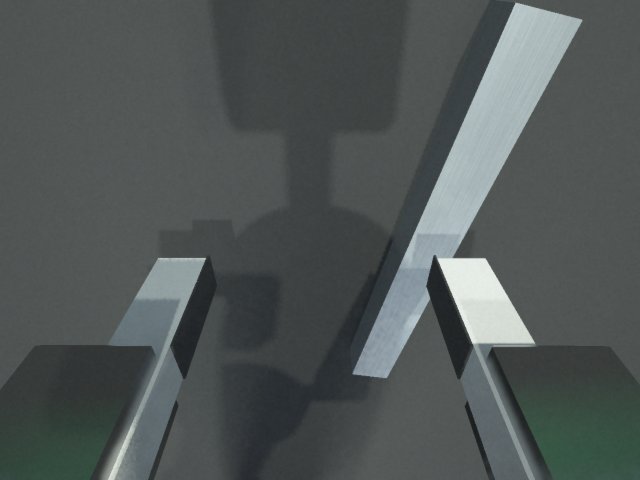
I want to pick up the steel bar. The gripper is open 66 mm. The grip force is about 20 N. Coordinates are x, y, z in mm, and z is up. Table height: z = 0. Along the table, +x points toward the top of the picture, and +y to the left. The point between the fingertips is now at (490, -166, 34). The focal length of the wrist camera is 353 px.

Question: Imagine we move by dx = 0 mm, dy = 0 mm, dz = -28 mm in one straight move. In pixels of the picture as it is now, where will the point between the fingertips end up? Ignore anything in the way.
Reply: (321, 220)

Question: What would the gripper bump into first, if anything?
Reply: The steel bar

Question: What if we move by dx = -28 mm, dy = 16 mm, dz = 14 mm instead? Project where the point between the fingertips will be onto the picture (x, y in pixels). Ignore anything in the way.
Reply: (271, 364)

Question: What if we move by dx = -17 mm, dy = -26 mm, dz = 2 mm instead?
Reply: (401, 315)

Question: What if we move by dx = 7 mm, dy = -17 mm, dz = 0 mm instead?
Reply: (380, 252)

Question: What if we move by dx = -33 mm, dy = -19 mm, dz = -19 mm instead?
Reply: (367, 300)
